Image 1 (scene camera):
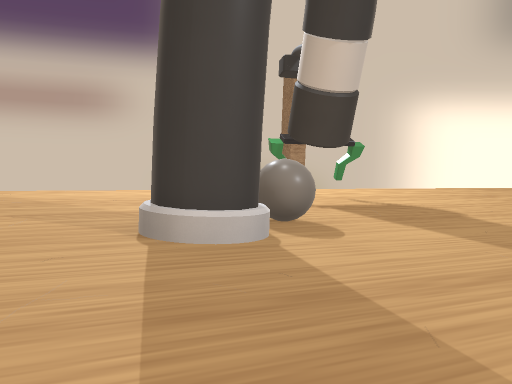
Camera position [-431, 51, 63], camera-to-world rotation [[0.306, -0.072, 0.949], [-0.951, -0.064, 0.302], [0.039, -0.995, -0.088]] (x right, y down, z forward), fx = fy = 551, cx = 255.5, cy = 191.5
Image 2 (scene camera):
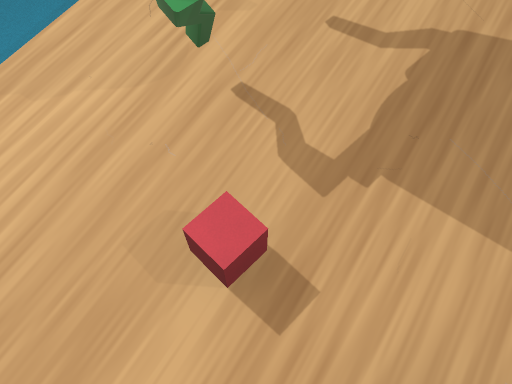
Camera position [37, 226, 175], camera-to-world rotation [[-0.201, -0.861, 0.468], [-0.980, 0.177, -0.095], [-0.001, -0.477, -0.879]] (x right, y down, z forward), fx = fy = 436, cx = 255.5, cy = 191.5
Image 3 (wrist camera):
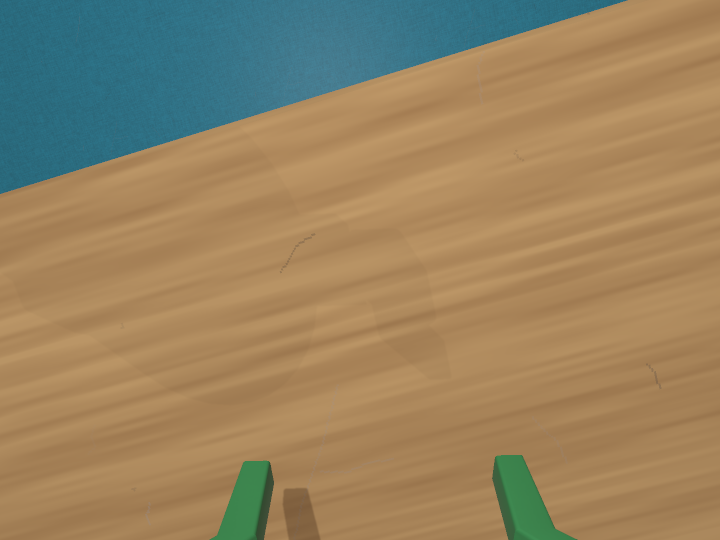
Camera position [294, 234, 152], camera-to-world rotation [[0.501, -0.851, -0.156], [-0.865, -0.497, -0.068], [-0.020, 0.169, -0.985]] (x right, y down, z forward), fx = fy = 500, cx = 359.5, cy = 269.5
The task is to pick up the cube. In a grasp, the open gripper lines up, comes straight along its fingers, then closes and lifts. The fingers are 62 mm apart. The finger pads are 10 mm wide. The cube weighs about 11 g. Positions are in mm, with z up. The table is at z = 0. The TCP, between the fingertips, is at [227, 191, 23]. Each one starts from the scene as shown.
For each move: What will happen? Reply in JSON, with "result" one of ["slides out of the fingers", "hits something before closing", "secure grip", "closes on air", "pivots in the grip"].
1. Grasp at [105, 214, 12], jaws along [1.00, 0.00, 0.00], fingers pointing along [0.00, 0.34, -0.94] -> {"result": "slides out of the fingers"}
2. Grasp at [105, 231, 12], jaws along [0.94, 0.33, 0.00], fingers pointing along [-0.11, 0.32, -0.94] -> {"result": "secure grip"}
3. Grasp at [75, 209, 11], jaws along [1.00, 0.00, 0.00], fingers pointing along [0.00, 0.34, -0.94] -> {"result": "hits something before closing"}
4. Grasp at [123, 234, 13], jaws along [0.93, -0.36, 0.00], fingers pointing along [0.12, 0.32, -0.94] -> {"result": "slides out of the fingers"}
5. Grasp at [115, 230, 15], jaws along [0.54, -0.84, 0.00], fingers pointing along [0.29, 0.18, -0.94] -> {"result": "secure grip"}
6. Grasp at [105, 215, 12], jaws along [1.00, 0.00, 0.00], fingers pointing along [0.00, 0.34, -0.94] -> {"result": "slides out of the fingers"}
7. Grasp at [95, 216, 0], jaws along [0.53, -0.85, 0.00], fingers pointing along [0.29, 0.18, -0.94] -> {"result": "hits something before closing"}
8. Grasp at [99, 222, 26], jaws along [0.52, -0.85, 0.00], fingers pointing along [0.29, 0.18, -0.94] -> {"result": "closes on air"}
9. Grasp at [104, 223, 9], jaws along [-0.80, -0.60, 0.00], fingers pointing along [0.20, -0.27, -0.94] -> {"result": "secure grip"}
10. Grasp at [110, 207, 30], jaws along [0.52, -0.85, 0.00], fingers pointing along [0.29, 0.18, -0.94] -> {"result": "closes on air"}
